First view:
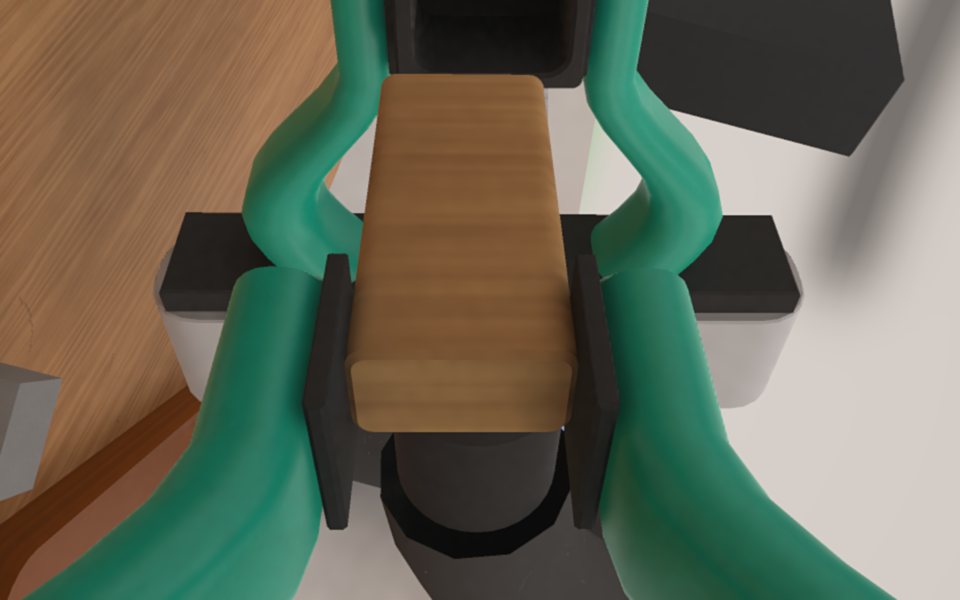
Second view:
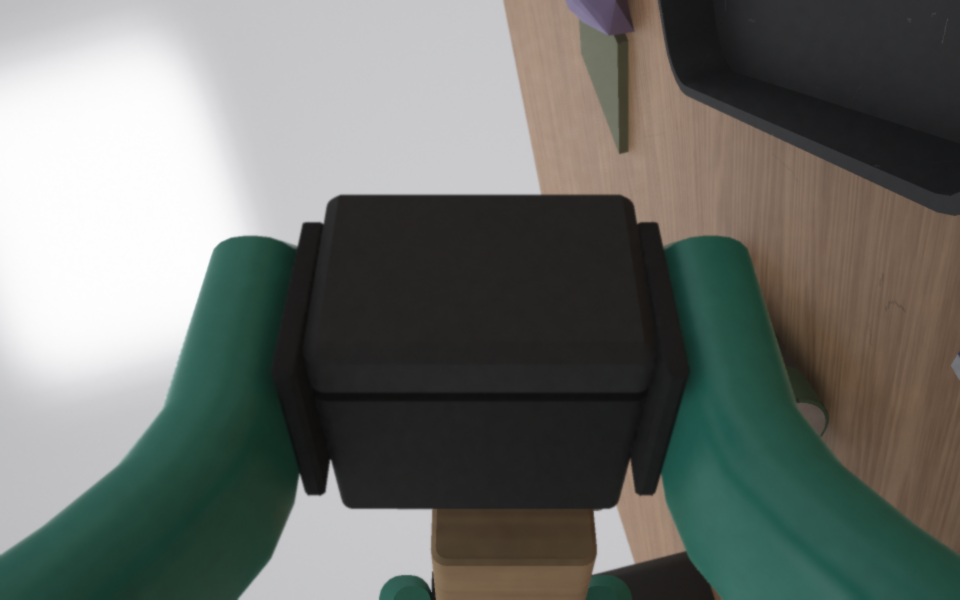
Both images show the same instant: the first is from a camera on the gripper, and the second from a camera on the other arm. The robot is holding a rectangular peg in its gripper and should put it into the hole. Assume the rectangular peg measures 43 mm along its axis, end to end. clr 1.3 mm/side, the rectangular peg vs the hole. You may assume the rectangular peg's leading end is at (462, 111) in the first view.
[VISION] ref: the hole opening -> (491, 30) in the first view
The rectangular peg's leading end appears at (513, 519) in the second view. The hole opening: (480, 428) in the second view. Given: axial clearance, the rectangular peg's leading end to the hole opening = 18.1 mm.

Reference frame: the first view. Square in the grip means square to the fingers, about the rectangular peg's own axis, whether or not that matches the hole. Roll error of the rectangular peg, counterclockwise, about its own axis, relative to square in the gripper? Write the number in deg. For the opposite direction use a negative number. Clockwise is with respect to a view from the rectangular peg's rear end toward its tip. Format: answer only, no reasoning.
0.0
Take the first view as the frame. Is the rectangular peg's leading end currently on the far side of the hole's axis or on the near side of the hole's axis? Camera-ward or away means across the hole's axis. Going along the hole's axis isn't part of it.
far side
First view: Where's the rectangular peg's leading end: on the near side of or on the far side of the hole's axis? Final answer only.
far side
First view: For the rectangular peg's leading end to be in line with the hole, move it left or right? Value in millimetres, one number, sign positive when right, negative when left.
3.8
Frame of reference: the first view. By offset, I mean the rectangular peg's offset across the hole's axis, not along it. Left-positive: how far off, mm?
3.8 mm
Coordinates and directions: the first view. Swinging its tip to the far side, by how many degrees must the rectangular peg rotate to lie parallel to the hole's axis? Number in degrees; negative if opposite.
0.0
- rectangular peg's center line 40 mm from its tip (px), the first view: (461, 369)
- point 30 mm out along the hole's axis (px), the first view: (497, 164)
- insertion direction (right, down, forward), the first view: [-0.01, -0.70, 0.72]
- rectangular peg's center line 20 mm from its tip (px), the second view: (508, 587)
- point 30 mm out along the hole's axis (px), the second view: (480, 554)
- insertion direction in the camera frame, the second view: [0.00, -0.65, -0.76]
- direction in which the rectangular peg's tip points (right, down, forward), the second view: [0.00, -0.65, -0.76]
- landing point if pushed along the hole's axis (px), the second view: (518, 437)
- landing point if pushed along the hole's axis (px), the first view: (462, 37)
